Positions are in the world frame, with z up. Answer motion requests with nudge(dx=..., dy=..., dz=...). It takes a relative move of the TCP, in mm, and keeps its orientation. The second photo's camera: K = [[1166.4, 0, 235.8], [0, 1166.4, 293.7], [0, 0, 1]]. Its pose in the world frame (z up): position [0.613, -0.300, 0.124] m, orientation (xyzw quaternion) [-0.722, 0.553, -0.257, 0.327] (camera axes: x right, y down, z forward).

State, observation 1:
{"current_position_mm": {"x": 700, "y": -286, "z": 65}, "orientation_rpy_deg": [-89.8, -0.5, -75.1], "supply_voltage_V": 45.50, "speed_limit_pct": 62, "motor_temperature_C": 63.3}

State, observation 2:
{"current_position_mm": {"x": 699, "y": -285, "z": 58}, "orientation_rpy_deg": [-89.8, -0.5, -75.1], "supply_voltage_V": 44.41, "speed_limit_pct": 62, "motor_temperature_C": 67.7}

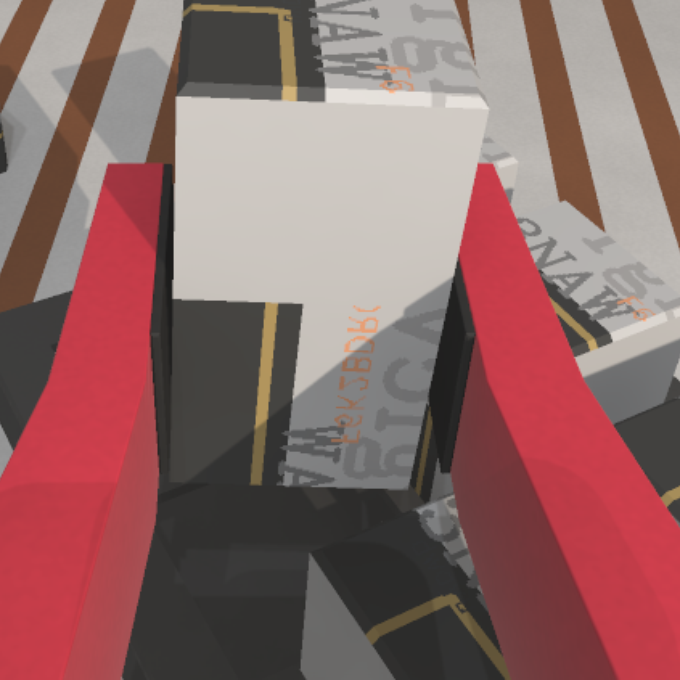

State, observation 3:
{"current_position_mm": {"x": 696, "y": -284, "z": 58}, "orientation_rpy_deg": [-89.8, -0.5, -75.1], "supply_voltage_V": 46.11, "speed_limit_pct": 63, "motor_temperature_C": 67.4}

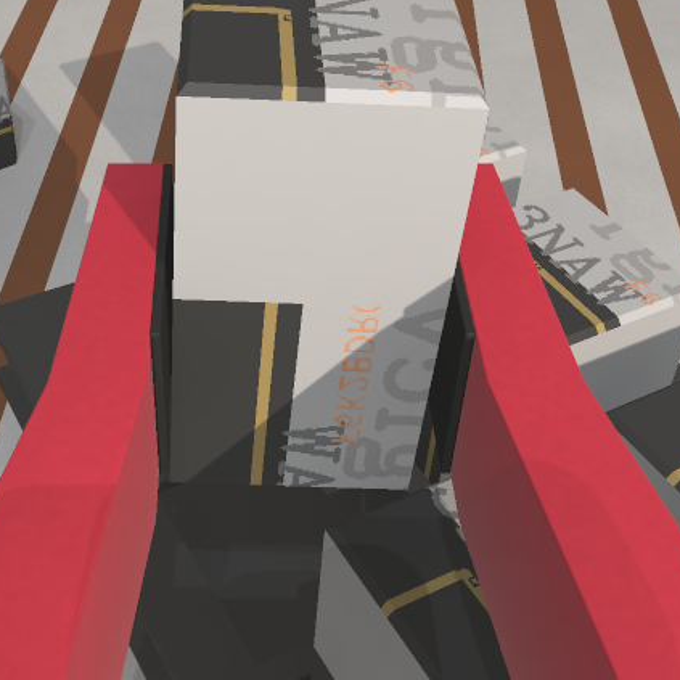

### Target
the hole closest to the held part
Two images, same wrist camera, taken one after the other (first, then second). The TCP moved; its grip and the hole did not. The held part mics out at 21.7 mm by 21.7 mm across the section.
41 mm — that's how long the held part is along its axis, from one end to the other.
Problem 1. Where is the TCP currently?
{"x": 696, "y": -284, "z": 58}
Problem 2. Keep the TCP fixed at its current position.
nudge(dx=0, dy=0, dz=0)
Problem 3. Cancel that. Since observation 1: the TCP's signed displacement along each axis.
{"x": -4, "y": 2, "z": -7}
